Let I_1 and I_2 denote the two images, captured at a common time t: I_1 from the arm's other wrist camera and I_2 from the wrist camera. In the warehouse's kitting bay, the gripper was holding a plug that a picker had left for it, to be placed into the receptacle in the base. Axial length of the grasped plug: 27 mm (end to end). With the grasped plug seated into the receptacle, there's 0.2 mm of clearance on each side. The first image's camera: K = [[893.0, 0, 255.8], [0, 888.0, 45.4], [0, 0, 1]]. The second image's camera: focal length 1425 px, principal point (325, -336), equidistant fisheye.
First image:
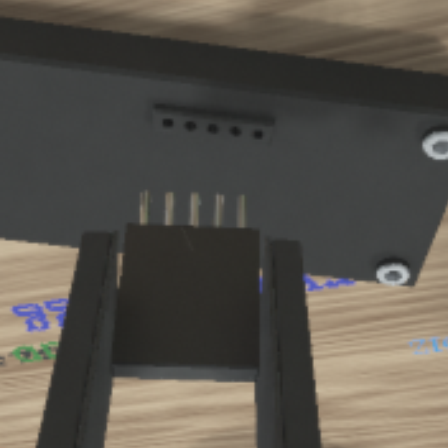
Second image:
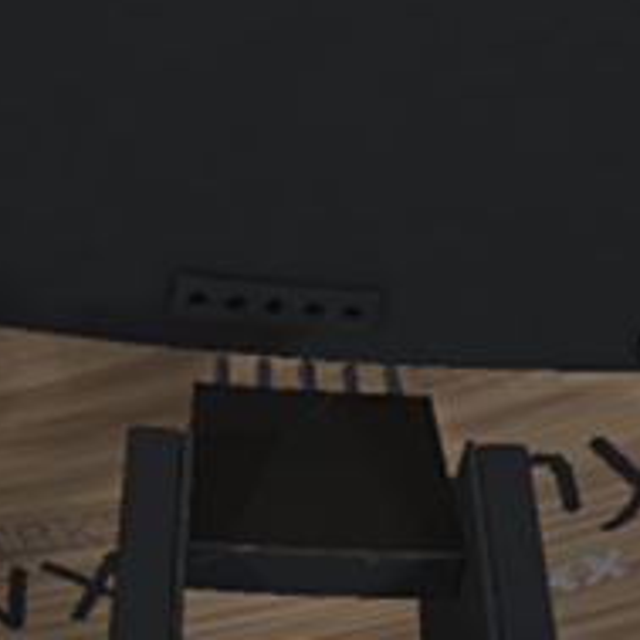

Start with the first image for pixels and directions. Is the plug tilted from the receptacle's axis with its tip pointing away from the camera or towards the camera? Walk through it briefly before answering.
Tip at (194, 195)
20 mm back along its center line: (187, 323)
If it were straight, that would be at (181, 311)
The difference has a component of 12.4 px away from the camera
At about 4.56 px/mm, that's 12.4 / 4.56 = 2.7 mm
Its rear end leans asin(2.7 / 20) = 8° that way, so its tip points towards the camera
Answer: Towards
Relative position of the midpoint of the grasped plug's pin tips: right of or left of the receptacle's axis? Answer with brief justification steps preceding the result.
Tip at (194, 195), receptacle at (212, 129)
Gap along the axis ≈ 11.4 mm
Pushed straight in, it lands at (201, 141)
Its miss has a component of 10.0 px left
Scale that way ≈ 6.45 px/mm
Offset = 10.0 / 6.45 = 1.6 mm
Answer: Left
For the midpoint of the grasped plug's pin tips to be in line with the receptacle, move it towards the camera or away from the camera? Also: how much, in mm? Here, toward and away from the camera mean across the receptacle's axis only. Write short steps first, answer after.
The first image: tip at (194, 195), receptacle at (212, 129)
The second image: tip at (306, 367), receptacle at (274, 308)
Let g be the gap along the axis, d the offset away from the first image's camera, and s the offset to the right in the first image
s ≈ -1.6 mm
In the first image it looks 10.0 mm out along the axis: 0.69 g + 0.72 d + 0.01 s = 10.0
In the second image it looks 5.2 mm out along the axis: 0.63 g - 0.76 d - 0.16 s = 5.2
Solving: g = 11.4 mm, d = 3.0 mm
Answer: Towards, 3.0 mm
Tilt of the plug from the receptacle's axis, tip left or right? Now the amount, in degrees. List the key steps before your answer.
Tip at (194, 195)
20 mm back along its center line: (187, 323)
If it were straight, that would be at (181, 311)
The difference has a component of 8.0 px right
At about 7.72 px/mm, that's 8.0 / 7.72 = 1.0 mm
Its rear end leans asin(1.0 / 20) = 3° that way, so its tip points left
Answer: Left, 3 deg
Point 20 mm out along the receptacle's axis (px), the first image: (202, 229)
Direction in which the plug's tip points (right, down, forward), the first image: [0.00, -0.72, 0.69]
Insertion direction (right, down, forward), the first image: [0.03, -0.62, 0.79]
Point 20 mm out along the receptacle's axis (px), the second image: (290, 461)
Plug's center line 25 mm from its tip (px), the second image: (323, 559)
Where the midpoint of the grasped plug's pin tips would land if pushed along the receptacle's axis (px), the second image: (296, 285)
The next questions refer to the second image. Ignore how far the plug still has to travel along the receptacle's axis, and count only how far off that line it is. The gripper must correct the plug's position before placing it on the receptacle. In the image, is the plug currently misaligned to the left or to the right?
To the right
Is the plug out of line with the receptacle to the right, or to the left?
right
